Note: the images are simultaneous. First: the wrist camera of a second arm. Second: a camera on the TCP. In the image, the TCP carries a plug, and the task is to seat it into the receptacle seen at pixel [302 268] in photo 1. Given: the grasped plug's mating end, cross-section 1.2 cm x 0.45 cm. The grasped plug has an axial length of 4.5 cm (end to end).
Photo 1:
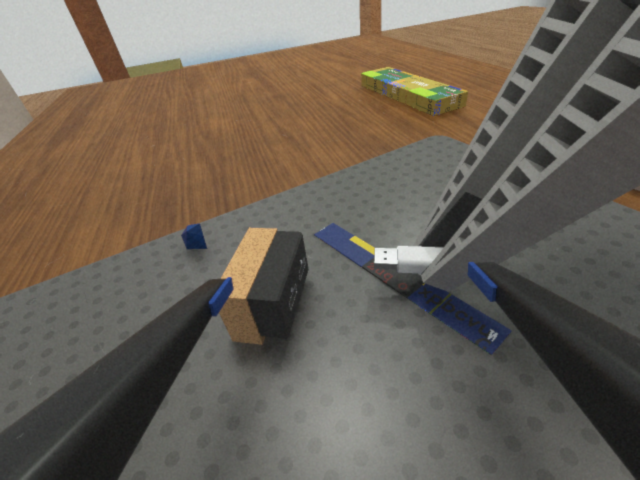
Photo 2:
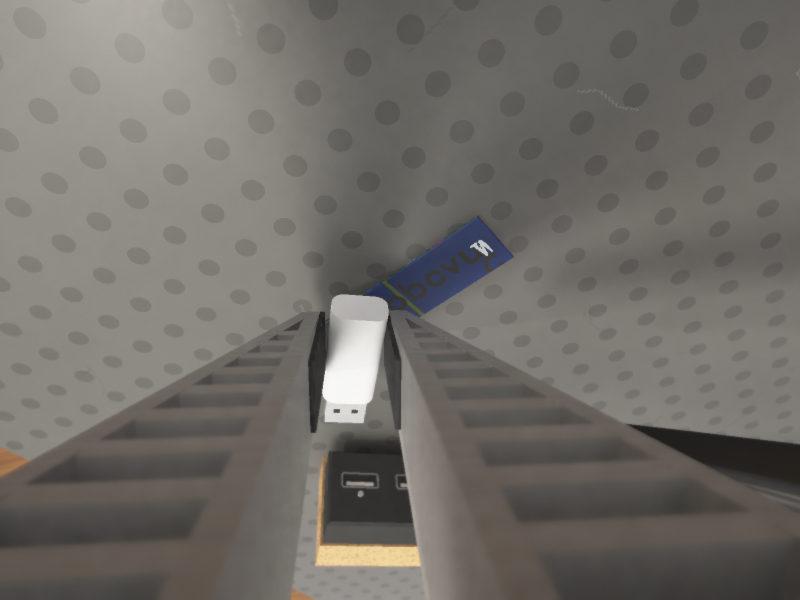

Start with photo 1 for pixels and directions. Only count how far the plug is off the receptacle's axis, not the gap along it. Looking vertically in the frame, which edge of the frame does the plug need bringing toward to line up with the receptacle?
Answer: The bottom edge
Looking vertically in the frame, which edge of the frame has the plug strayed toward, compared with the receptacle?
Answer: The top edge
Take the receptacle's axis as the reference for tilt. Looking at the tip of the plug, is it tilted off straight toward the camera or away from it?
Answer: Toward
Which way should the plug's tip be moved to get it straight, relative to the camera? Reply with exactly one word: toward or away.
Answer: away
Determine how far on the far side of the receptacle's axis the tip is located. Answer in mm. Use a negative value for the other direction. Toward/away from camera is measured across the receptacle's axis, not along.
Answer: 7.2
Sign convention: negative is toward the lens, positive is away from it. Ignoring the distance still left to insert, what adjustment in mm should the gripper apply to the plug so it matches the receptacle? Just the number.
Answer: -7.2
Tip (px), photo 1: (374,258)
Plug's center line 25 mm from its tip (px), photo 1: (422,260)
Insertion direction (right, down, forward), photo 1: [-0.98, -0.04, 0.21]
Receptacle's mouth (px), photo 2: (360,480)
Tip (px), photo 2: (344,416)
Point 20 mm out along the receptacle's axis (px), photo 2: (369,449)
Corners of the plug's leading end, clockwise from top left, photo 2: (324,410), (363,411), (363,423), (324,422)
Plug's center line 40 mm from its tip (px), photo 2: (358,321)
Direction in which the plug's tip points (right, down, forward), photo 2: [-0.16, 0.75, 0.64]
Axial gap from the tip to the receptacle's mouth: 37.7 mm
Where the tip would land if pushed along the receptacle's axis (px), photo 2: (330,480)
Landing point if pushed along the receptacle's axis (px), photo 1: (306,254)
